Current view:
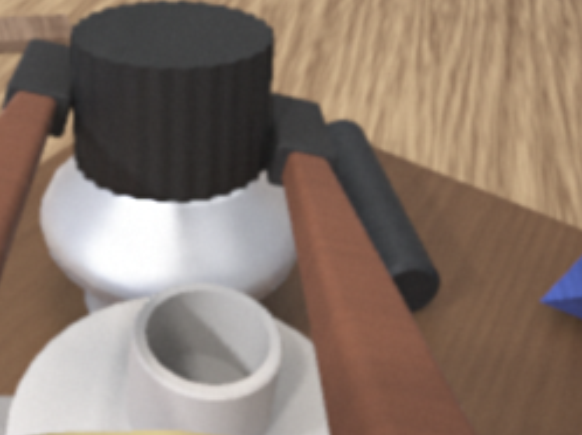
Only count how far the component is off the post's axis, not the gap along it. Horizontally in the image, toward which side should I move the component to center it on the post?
The right.
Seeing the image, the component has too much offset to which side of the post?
The left
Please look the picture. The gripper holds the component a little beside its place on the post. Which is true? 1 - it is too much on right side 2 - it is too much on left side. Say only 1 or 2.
2
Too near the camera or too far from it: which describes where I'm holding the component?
Too far from it.
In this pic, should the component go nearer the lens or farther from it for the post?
Nearer
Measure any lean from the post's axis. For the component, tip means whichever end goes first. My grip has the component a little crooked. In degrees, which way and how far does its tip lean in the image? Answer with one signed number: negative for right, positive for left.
-6°
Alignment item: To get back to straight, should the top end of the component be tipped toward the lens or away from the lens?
The top end should be tipped 6° toward the lens.
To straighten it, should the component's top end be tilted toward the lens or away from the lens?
Toward the lens, 6 degrees.
